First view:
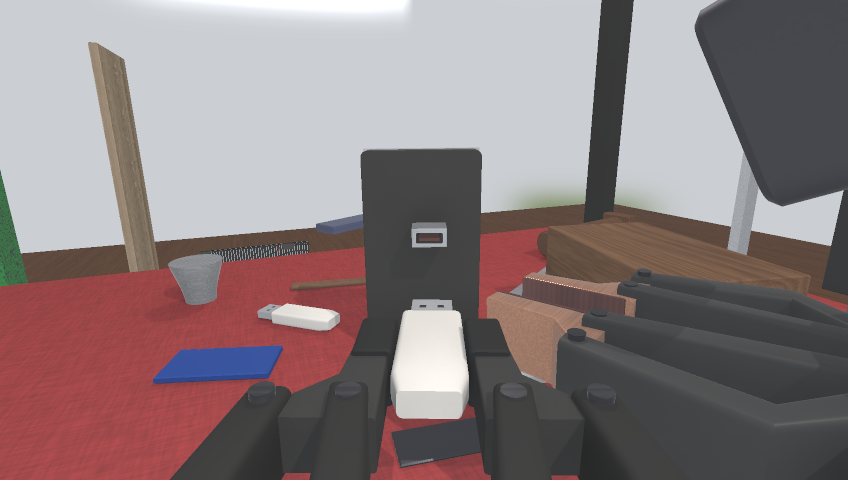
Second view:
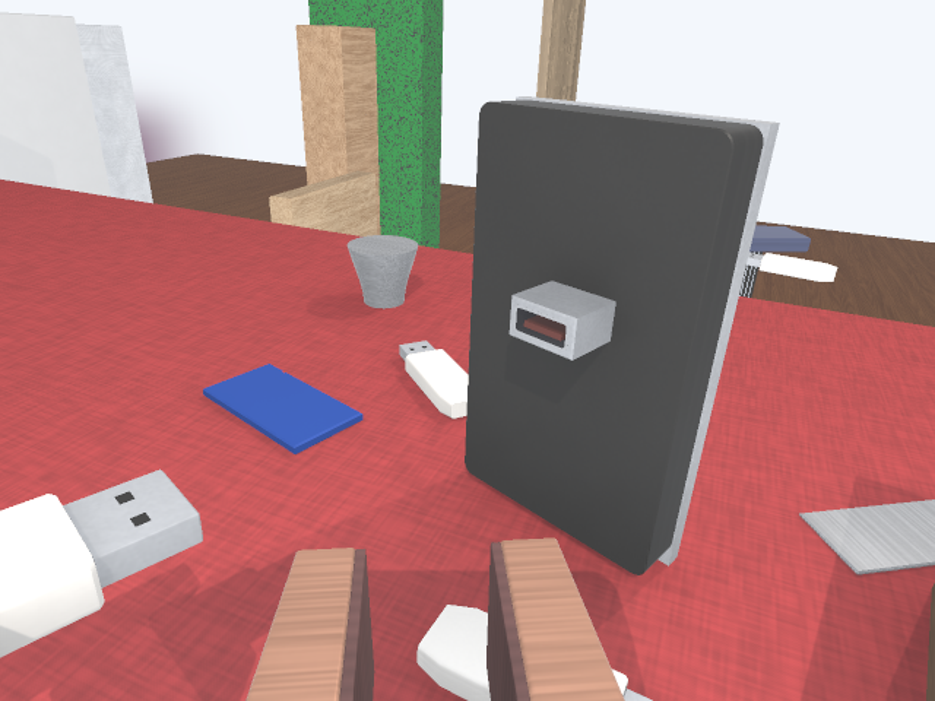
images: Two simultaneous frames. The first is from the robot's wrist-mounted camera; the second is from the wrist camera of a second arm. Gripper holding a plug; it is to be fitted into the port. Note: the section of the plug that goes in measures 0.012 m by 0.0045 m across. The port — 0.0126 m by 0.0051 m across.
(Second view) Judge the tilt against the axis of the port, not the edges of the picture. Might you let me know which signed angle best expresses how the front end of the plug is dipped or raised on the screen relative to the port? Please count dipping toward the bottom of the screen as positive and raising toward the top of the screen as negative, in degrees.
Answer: +1.9°
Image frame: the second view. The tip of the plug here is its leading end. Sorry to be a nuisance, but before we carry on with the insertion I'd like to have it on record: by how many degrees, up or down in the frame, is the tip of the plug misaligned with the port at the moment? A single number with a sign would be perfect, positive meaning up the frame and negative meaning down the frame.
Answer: -1.9°
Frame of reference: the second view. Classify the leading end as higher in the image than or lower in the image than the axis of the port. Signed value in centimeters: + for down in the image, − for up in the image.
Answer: 0.26
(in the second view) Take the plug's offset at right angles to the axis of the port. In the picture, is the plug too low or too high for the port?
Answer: It's too low in the picture.
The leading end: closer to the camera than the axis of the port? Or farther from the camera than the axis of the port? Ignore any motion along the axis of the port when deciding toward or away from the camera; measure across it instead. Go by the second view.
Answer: farther
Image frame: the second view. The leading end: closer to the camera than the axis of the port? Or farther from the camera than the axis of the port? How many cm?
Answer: farther, 0.21 cm
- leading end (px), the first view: [432, 306]
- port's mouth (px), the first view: [429, 238]
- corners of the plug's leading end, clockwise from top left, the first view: [412, 299], [451, 299], [451, 313], [412, 312]
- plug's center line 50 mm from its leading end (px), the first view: [429, 401]
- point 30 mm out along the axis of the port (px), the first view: [430, 256]
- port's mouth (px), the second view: [540, 327]
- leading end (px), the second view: [182, 503]
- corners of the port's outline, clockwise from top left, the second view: [517, 306], [566, 325], [564, 349], [515, 329]
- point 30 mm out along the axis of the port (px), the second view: [431, 374]
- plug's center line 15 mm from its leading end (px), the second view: [49, 558]
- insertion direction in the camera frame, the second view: [0.70, -0.29, 0.66]
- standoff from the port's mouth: 7.38 cm
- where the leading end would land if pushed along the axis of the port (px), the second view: [538, 342]
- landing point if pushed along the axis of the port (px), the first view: [429, 245]
